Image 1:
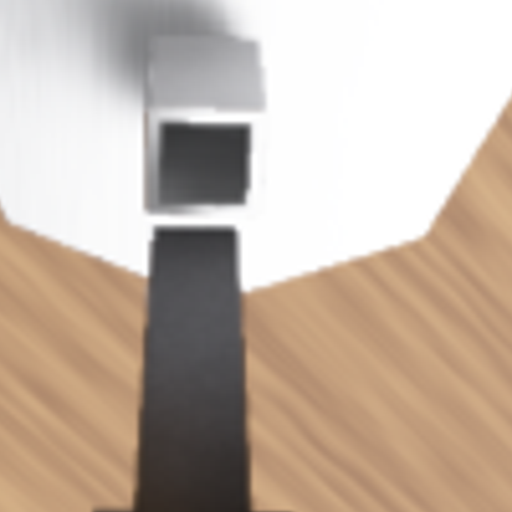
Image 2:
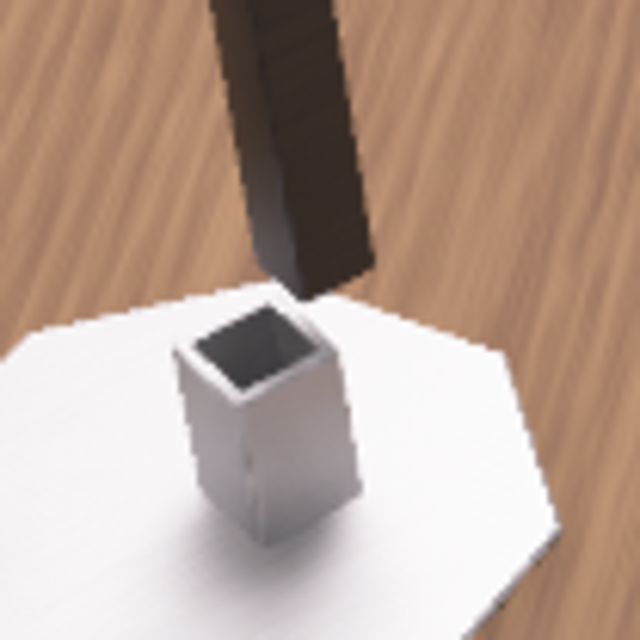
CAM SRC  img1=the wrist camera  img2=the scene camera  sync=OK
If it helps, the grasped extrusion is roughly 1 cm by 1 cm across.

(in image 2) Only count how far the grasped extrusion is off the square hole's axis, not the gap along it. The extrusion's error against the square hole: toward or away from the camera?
Away
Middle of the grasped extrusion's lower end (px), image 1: x=194, y=263
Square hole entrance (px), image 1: x=204, y=164
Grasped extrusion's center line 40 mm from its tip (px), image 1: x=192, y=484
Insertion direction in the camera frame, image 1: [0.03, -0.53, 0.85]
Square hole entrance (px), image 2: x=255, y=346
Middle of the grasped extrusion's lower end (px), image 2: x=315, y=264
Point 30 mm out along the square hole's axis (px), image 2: x=218, y=142
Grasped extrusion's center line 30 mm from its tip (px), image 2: x=280, y=56
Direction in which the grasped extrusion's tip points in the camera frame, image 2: [0.01, 0.75, 0.66]
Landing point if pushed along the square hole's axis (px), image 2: x=324, y=316
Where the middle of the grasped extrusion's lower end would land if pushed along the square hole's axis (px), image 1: x=194, y=230
